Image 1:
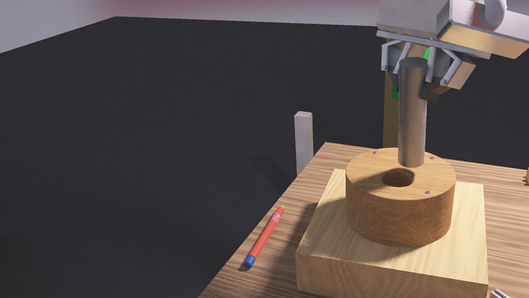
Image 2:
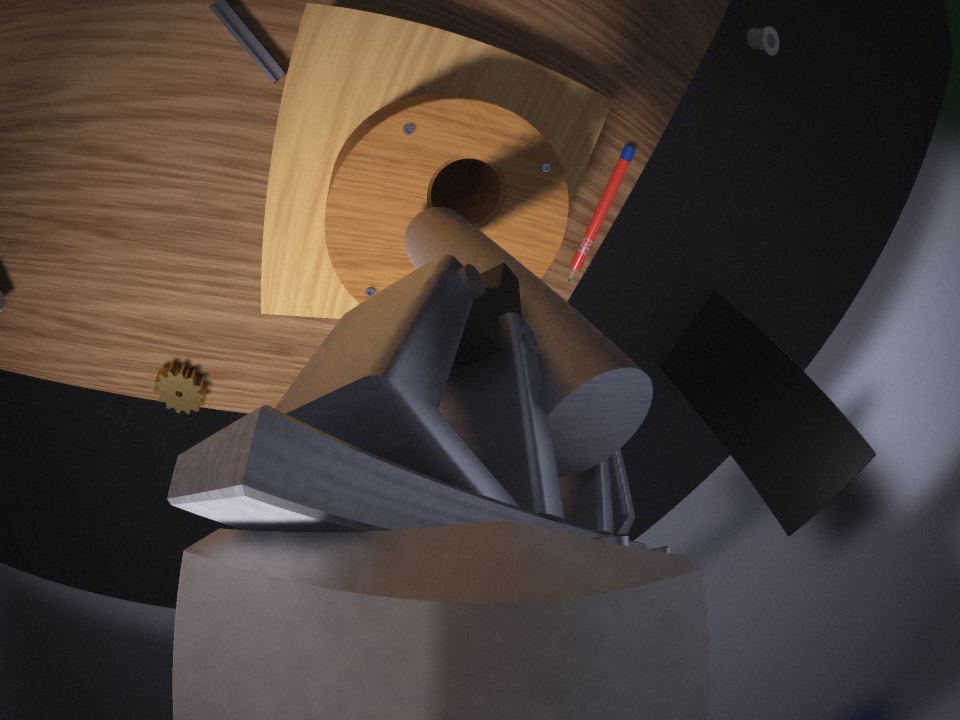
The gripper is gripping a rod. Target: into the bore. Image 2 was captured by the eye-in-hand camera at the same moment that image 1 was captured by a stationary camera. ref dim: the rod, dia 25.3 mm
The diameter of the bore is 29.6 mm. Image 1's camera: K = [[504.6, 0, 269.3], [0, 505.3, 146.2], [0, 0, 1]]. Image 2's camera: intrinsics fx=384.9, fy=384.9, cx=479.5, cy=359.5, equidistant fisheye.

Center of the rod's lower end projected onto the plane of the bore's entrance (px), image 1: [410, 171]
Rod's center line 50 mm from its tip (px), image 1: [412, 116]
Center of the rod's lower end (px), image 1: [410, 160]
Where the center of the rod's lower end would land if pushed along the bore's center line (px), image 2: [430, 227]

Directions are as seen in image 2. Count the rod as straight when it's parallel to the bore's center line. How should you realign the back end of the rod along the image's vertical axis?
Tilt it down

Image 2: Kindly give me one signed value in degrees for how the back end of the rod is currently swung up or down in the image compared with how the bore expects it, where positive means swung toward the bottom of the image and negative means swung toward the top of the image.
-4.9°
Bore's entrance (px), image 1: [396, 178]

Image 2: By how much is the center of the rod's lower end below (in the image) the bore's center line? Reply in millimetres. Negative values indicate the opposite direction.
12.7
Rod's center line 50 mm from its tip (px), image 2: [483, 292]

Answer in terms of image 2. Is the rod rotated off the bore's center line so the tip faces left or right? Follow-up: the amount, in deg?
Left, 3.1°

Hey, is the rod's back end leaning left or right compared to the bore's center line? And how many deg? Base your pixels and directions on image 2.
Right, 3.1°
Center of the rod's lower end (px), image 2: [436, 238]
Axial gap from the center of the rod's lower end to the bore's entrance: 11.8 mm
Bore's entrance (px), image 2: [467, 194]
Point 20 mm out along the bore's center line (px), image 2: [483, 209]
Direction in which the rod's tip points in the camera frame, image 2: [-0.35, -0.56, 0.75]
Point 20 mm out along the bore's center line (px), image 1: [397, 160]
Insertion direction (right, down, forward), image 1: [0.07, 0.90, 0.44]

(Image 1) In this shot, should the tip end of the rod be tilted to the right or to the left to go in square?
It should be tilted to the left.
